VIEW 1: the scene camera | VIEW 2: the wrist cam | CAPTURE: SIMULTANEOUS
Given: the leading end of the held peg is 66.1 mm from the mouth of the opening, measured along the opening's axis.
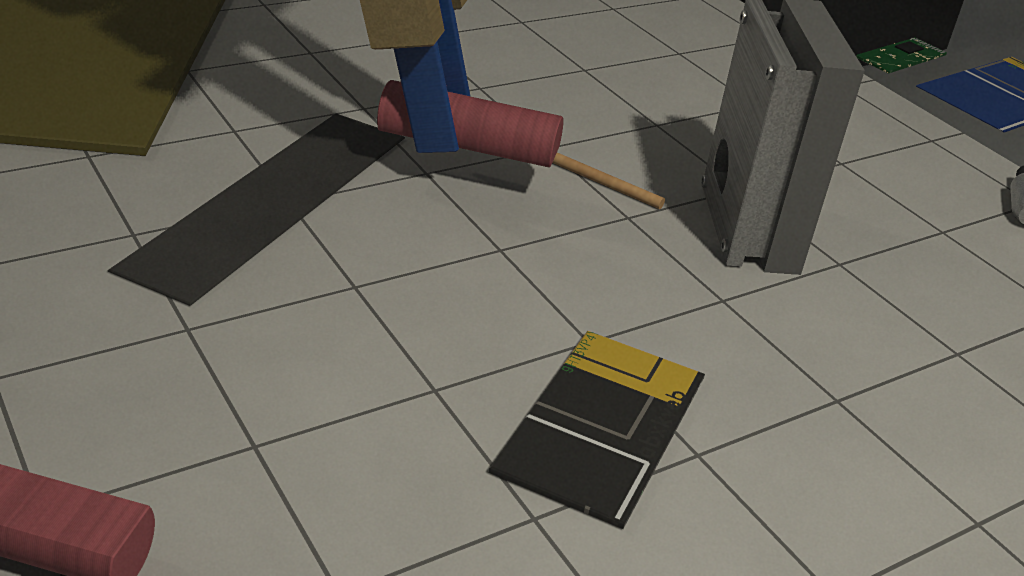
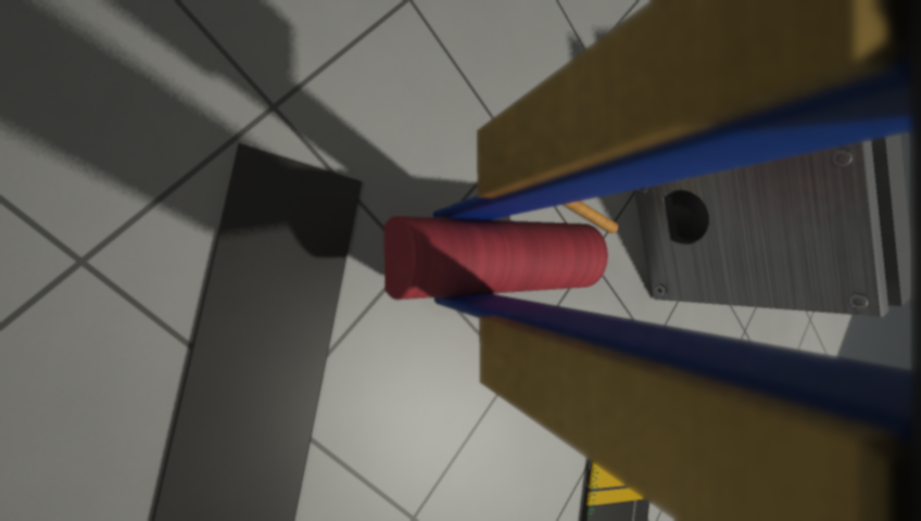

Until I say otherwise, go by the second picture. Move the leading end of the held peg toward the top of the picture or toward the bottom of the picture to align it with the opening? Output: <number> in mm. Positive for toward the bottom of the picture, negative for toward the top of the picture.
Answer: 0.6
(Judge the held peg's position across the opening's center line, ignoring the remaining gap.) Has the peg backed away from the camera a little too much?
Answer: No
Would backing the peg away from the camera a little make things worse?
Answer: No
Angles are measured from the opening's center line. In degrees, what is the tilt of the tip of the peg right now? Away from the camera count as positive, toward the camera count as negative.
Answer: +5°
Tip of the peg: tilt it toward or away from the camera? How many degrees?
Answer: Toward, 5°
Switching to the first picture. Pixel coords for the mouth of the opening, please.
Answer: (720, 168)
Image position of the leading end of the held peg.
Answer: (557, 143)
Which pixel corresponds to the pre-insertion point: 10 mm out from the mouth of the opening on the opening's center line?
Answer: (695, 166)
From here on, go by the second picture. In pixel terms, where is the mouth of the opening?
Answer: (681, 217)
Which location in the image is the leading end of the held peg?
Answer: (583, 255)
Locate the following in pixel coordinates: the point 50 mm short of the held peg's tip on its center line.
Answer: (460, 257)
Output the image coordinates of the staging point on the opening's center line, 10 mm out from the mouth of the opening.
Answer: (667, 223)
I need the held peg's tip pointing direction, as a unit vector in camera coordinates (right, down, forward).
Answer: [0.83, -0.01, 0.56]
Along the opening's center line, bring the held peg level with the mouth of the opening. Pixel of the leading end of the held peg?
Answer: (690, 212)
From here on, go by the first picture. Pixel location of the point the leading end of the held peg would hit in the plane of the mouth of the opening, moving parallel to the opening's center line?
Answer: (721, 156)
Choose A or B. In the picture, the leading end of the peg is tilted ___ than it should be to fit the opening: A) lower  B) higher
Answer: A
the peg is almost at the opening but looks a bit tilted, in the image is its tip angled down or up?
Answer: its tip is angled down.
